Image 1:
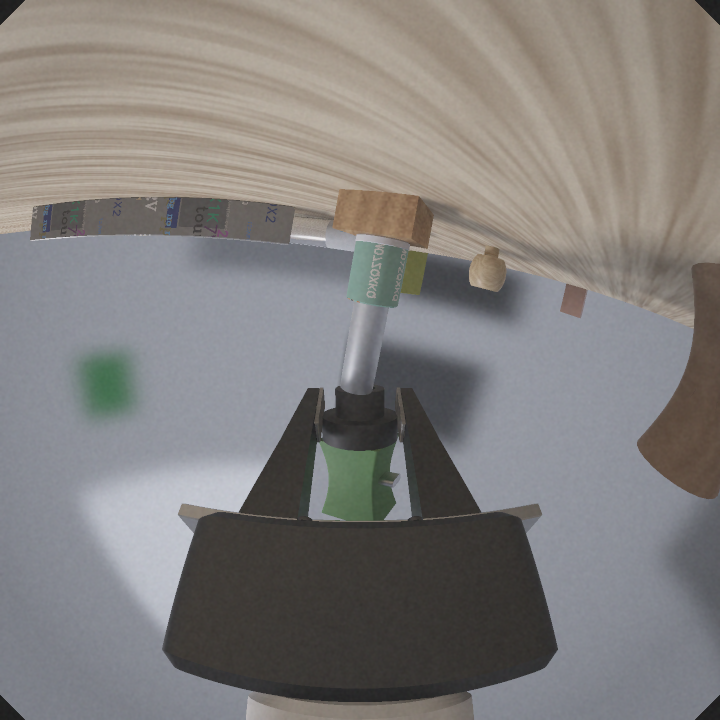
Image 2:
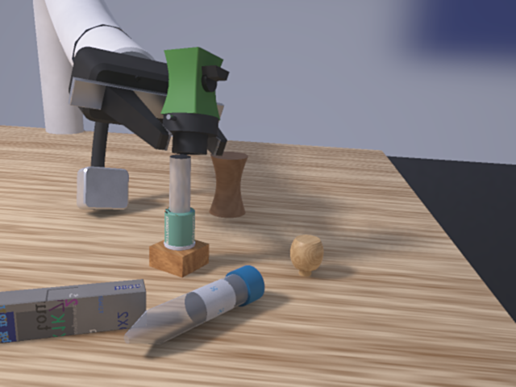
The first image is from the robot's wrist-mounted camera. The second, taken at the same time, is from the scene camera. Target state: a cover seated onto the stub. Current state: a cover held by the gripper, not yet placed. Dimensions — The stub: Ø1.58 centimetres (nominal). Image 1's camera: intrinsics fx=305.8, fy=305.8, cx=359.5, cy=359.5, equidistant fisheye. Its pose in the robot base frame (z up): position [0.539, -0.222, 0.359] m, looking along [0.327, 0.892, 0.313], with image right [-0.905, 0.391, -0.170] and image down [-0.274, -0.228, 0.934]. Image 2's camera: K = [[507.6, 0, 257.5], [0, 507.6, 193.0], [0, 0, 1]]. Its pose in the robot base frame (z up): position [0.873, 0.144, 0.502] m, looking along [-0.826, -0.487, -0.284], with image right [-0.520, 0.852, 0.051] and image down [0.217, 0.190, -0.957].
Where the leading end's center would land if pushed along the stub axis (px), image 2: [189, 159]
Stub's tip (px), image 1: [356, 387]
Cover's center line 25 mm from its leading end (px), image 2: [191, 119]
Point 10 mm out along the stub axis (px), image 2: [180, 143]
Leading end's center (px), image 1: [359, 387]
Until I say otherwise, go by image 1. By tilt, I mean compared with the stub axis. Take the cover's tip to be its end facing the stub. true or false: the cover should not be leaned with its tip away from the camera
true
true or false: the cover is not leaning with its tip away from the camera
false
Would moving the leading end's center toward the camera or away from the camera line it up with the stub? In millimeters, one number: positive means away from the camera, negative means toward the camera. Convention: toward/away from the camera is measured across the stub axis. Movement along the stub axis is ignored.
-9.7
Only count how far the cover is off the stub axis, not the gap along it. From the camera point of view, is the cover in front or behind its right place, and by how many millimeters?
Behind, 9.7 mm
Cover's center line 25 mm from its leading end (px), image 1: [359, 433]
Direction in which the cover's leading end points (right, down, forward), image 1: [0.00, -1.00, -0.09]
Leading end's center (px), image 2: [189, 153]
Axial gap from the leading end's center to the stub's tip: 3.9 mm
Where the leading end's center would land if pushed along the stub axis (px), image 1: [361, 380]
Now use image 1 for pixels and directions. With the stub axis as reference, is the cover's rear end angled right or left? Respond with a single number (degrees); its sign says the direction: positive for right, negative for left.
+10
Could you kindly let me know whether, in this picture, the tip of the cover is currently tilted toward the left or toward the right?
The tip is tilted toward the left.
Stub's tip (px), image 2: [180, 156]
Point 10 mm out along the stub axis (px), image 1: [352, 405]
